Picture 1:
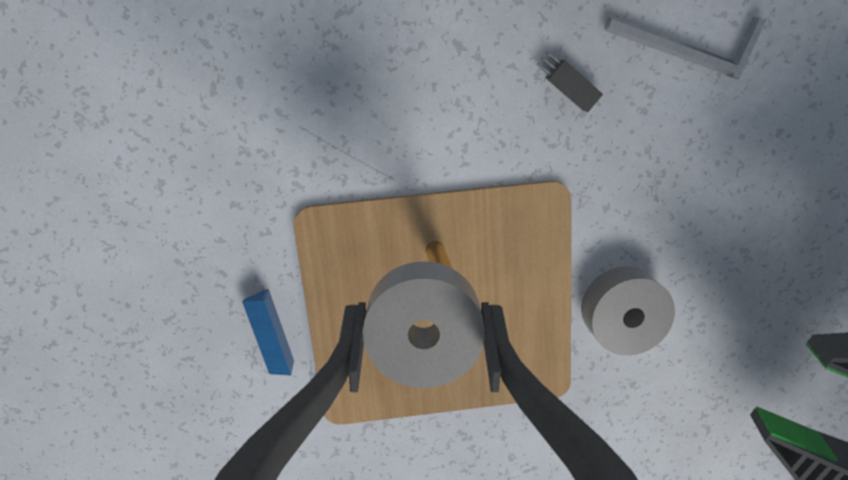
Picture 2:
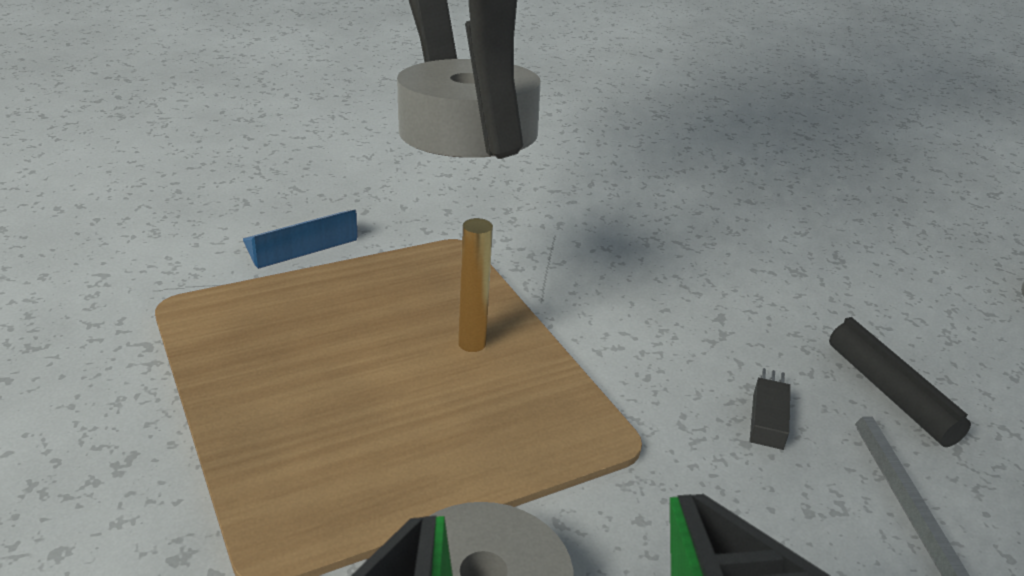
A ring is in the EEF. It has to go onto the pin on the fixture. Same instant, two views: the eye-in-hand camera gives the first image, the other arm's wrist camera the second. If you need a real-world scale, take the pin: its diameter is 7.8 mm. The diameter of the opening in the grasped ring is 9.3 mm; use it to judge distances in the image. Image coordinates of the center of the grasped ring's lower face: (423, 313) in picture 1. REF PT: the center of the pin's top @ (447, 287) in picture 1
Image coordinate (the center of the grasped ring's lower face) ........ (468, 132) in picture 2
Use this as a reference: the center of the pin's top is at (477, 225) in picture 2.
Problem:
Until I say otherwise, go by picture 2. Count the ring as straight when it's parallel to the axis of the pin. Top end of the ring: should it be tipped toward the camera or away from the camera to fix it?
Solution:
toward
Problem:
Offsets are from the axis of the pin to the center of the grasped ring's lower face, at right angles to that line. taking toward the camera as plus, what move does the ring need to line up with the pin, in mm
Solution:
+9.9 mm
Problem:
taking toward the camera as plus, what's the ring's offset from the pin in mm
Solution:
-9.9 mm
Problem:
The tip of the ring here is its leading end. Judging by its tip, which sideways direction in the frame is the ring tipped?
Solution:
Right
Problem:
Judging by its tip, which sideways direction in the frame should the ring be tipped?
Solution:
Left
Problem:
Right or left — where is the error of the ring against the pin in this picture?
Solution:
Left
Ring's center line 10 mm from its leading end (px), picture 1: (423, 328)
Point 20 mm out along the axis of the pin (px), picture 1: (456, 312)
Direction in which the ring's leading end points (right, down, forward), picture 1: [0.00, -0.32, 0.95]
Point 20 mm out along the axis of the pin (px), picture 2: (481, 154)
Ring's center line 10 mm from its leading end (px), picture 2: (469, 94)
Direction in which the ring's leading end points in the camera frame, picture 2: [-0.03, 0.87, 0.49]
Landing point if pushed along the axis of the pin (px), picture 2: (465, 206)
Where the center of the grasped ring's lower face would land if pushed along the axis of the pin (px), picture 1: (417, 287)
